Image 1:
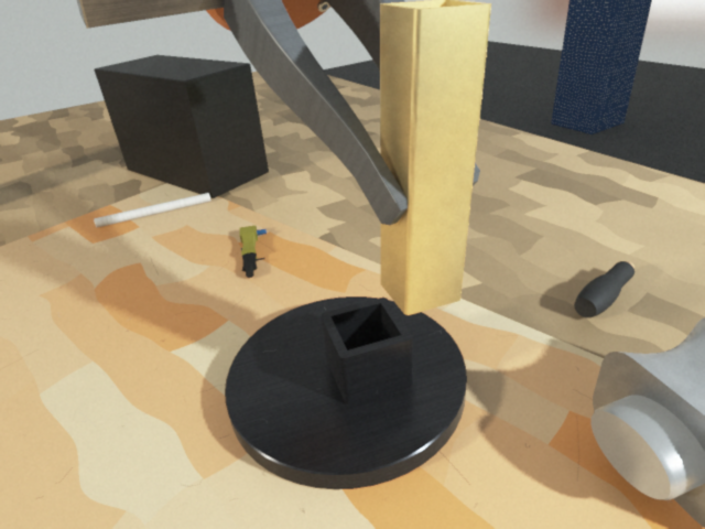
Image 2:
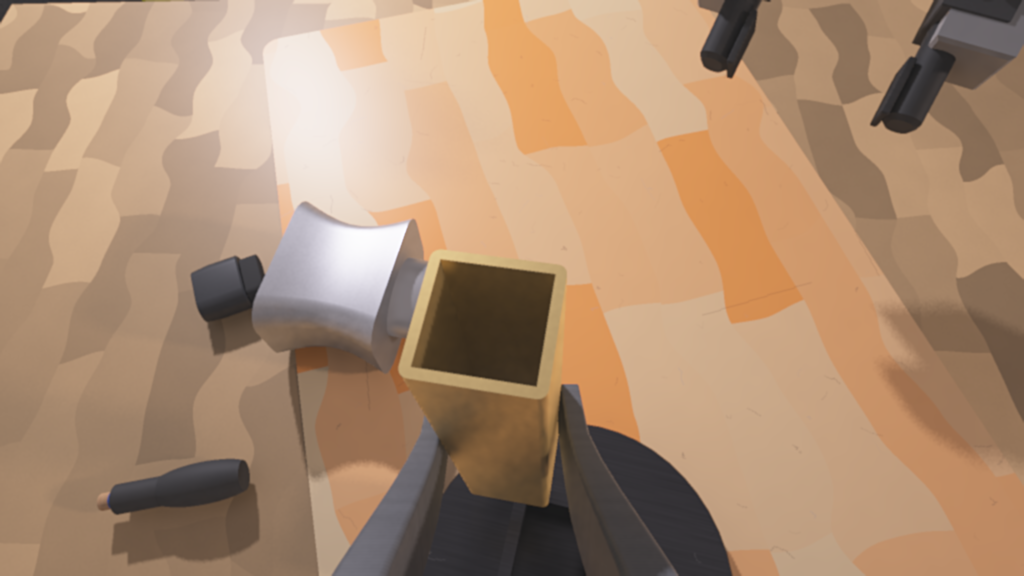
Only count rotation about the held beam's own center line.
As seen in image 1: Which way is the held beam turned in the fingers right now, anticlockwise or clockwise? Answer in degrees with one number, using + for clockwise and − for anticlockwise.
11

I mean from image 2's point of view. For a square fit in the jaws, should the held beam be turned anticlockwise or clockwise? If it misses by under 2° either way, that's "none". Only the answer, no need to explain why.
Anticlockwise
